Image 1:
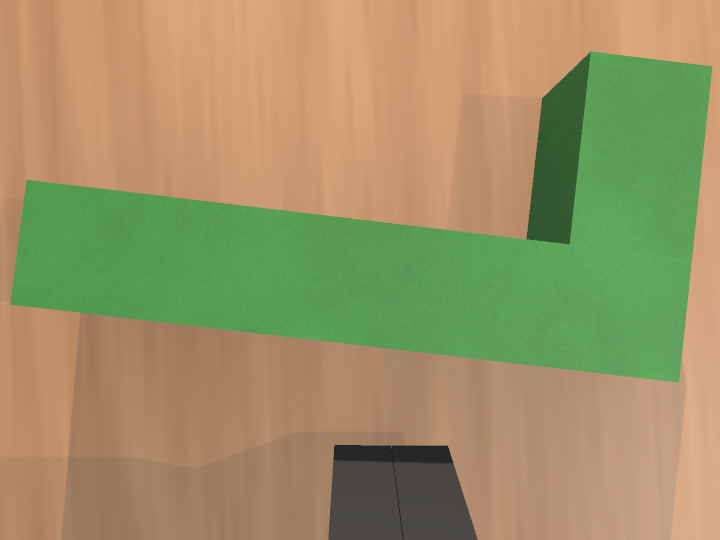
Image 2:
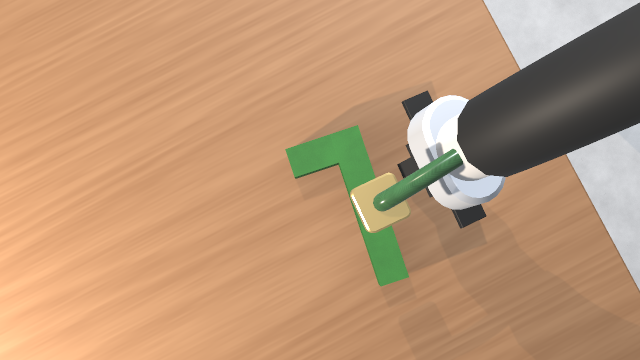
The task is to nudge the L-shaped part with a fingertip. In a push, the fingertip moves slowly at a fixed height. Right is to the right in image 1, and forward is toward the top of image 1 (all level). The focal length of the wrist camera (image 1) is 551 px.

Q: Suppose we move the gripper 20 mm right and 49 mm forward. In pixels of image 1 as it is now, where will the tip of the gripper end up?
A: (470, 272)

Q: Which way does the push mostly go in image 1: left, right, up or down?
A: up

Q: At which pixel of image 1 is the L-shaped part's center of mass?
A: (412, 255)

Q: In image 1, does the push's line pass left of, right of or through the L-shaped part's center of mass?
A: Right of it

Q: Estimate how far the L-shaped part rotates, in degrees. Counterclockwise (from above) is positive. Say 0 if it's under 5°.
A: 8

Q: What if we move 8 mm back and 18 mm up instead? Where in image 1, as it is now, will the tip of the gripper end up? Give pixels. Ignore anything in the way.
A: (396, 532)

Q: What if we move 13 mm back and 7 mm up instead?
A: (392, 533)
